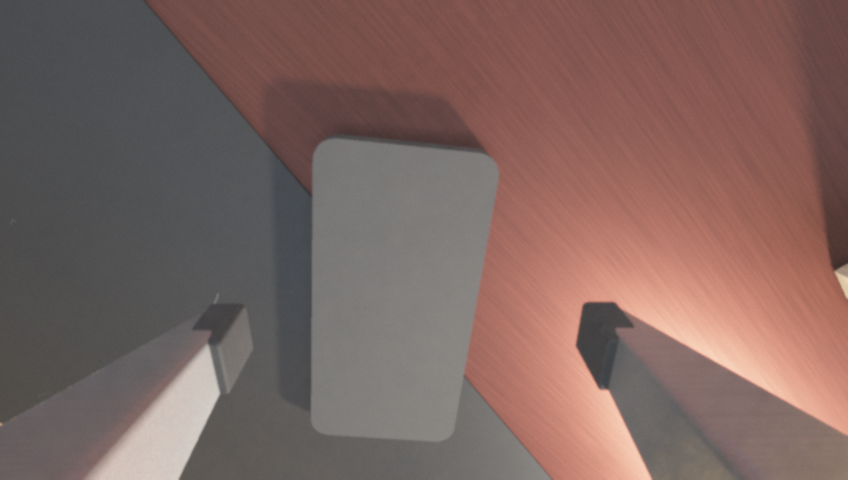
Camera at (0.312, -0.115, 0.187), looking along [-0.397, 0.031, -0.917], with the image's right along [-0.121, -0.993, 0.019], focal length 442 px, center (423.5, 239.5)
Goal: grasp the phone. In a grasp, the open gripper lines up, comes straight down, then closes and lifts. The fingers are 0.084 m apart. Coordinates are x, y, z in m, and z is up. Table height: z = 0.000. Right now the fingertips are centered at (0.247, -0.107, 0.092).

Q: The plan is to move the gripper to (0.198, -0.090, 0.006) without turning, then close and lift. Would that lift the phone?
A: Yes

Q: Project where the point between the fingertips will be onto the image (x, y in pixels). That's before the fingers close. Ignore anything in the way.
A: (393, 310)

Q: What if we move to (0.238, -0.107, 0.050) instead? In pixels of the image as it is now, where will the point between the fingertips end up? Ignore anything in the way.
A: (418, 277)

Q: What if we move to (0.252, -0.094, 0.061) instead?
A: (373, 261)

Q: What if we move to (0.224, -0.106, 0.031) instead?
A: (419, 285)
